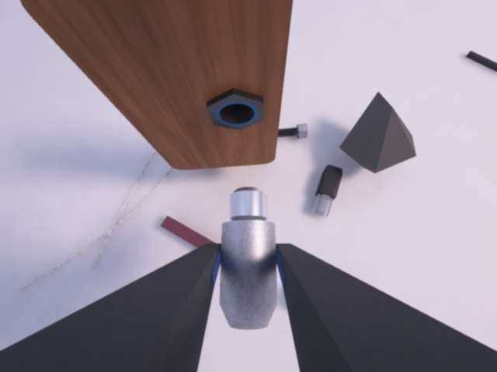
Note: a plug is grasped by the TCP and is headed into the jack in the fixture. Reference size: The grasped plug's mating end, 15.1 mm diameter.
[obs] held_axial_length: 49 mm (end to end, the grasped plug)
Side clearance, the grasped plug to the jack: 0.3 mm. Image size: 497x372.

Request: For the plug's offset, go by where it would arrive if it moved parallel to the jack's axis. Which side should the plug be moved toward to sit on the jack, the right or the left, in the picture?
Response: left
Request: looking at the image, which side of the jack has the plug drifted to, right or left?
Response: right
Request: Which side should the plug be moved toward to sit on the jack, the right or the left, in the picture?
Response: left
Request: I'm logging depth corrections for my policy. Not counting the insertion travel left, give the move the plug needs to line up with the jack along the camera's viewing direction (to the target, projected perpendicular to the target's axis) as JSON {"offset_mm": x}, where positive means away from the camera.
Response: {"offset_mm": -2.3}
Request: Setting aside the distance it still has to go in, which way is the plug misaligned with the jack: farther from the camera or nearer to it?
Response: Farther
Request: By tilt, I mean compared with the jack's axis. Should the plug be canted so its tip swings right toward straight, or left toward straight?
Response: Left
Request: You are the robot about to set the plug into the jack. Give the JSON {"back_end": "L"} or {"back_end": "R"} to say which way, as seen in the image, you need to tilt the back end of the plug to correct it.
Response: {"back_end": "R"}
